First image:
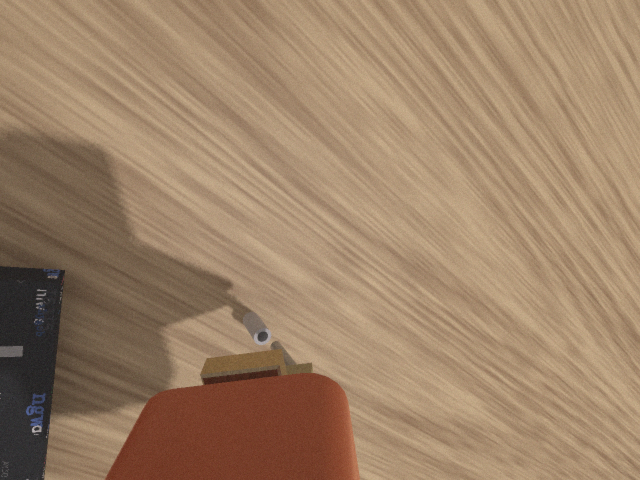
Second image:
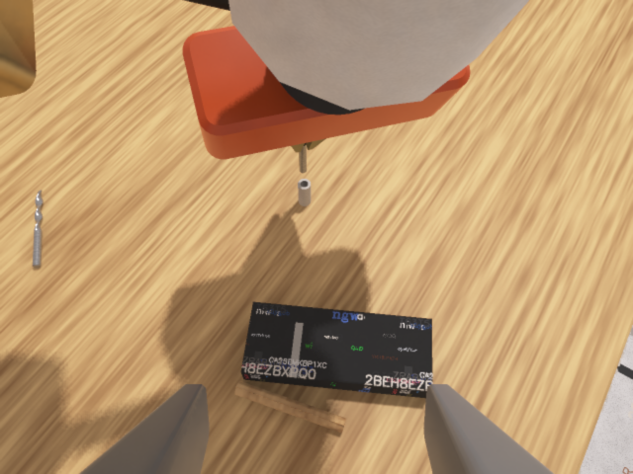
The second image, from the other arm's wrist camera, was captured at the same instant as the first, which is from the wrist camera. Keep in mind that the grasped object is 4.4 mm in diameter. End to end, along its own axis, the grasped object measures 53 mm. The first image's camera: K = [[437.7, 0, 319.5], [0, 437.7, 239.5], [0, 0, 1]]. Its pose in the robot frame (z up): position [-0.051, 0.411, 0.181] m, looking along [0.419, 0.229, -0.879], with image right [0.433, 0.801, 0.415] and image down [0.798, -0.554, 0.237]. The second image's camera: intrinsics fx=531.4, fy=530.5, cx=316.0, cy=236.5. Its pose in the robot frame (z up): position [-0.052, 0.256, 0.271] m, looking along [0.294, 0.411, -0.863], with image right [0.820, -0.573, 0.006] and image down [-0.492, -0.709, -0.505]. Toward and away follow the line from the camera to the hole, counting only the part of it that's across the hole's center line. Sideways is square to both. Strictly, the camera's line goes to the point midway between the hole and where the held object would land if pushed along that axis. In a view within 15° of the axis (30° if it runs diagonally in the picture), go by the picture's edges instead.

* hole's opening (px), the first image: [262, 336]
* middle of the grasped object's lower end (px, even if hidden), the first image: [275, 345]
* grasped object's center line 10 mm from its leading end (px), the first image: [283, 357]
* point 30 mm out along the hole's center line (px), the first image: [287, 372]
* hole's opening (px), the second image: [304, 183]
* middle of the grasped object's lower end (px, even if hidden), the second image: [303, 170]
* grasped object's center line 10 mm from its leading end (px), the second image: [302, 159]
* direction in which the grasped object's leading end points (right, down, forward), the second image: [0.00, 0.52, 0.85]
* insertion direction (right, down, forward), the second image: [-0.01, 0.51, 0.86]
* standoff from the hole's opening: 10.1 mm
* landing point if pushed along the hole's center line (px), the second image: [303, 181]
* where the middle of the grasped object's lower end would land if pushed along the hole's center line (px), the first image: [267, 334]
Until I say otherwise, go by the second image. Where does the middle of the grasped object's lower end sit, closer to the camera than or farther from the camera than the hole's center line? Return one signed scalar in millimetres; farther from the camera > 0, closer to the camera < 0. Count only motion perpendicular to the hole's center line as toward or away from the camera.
2.0
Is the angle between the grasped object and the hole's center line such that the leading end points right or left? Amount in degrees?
0°
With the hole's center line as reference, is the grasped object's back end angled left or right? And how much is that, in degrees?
0°
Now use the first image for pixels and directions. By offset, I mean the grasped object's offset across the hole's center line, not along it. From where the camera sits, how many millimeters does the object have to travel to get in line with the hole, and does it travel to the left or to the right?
2.0 mm, to the left
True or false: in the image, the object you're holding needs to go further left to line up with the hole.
True
